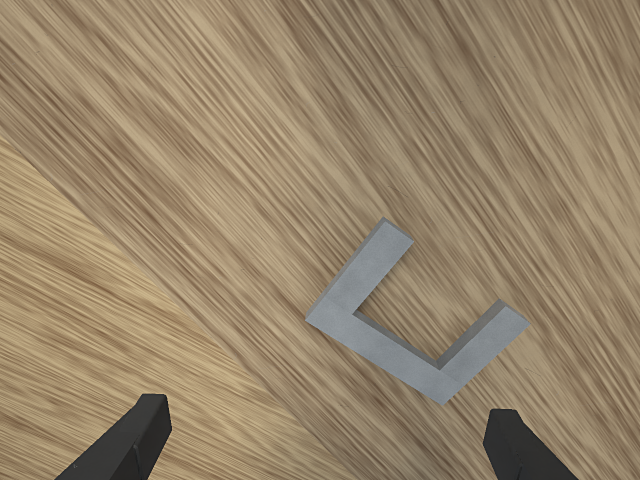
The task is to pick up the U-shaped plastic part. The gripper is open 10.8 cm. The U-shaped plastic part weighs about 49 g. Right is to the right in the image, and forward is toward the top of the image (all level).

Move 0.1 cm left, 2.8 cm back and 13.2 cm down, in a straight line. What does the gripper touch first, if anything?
The table

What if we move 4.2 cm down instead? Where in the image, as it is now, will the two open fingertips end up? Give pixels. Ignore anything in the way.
(208, 340) and (450, 349)

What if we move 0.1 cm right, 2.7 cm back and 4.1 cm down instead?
(216, 389) and (445, 399)

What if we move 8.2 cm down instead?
(231, 297) and (429, 303)

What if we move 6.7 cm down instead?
(224, 311) and (436, 318)

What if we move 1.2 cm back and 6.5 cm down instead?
(225, 331) and (434, 339)

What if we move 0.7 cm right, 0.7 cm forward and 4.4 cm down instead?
(224, 324) and (466, 333)

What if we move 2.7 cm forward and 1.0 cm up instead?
(142, 368) and (514, 383)
